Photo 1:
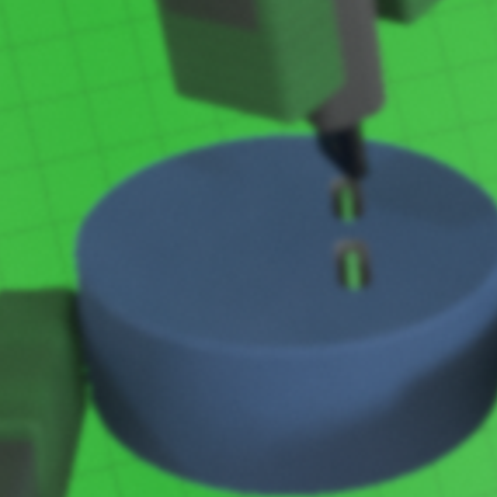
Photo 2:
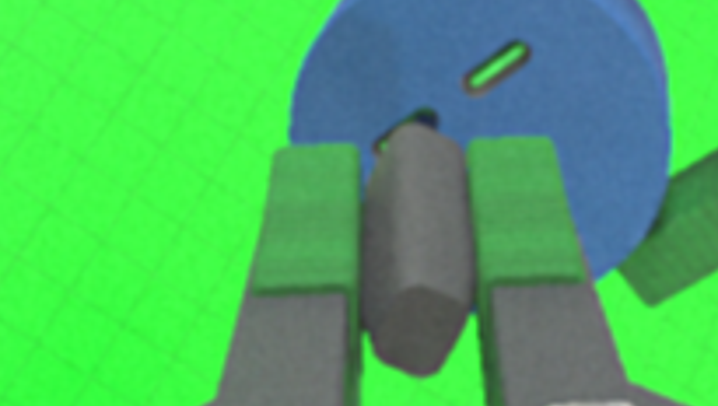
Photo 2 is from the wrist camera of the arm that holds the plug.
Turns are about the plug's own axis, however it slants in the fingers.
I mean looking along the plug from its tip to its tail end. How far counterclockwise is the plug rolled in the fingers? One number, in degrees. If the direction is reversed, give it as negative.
+28

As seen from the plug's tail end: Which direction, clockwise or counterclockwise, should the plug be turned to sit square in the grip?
Counterclockwise

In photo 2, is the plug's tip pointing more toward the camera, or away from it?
Away

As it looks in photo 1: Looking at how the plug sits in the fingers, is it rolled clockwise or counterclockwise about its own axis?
Clockwise

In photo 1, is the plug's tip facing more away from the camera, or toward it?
Away
